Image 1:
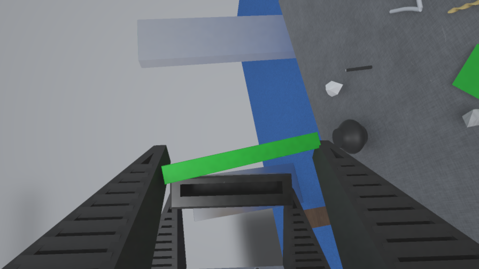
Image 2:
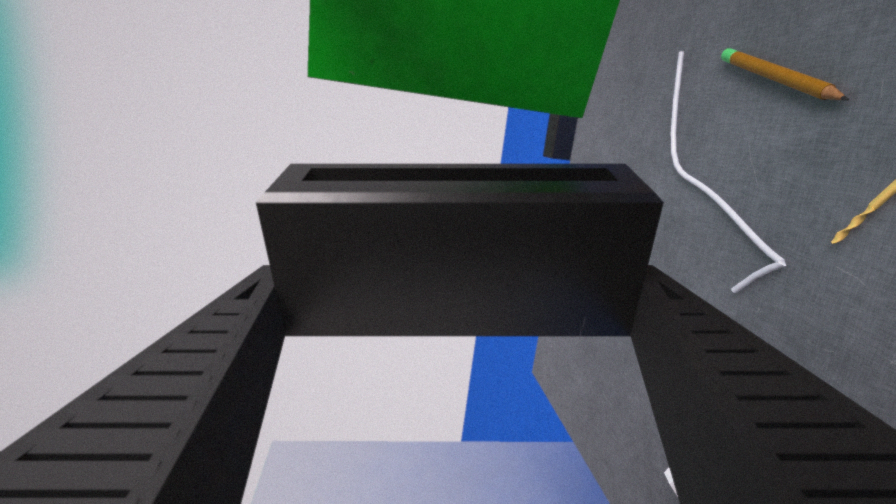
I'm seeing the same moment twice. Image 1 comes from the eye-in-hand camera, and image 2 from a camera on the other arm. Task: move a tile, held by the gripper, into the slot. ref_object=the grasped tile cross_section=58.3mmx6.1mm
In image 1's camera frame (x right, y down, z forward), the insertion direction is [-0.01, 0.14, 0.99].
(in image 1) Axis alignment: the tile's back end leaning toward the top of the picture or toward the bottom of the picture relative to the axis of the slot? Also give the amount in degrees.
Up, 1 degree

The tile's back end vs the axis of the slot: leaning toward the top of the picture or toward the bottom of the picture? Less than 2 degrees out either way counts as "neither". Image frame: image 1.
neither

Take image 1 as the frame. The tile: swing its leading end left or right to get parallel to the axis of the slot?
Right

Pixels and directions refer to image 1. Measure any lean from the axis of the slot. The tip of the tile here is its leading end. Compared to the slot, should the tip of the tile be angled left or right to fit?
Right.

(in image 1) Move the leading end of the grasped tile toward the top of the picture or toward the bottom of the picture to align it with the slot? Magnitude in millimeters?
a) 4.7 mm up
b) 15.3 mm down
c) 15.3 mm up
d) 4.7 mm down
b

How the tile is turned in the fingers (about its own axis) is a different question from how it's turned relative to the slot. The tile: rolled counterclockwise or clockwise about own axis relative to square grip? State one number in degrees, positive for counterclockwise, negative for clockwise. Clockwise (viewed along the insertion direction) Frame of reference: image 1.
11

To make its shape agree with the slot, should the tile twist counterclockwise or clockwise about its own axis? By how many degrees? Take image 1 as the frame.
Clockwise, 11 degrees

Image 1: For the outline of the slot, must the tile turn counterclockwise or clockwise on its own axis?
Clockwise
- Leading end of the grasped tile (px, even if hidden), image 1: (228, 161)
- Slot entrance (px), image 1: (231, 188)
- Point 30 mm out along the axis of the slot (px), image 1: (230, 194)
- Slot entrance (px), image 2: (459, 174)
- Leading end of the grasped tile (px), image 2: (452, 96)
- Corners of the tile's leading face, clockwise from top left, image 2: (309, 71), (570, 111), (582, 118), (307, 77)
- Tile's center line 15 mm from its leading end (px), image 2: (466, 17)
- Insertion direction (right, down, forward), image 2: [0.00, 0.87, 0.49]
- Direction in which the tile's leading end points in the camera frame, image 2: [-0.18, 0.86, 0.47]
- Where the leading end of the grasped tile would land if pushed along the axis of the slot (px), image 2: (452, 150)
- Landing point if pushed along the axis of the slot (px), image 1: (228, 162)

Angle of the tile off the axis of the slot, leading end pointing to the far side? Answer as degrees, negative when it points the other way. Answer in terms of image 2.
-1

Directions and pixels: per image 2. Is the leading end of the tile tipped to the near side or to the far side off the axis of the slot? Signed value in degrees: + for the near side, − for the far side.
1
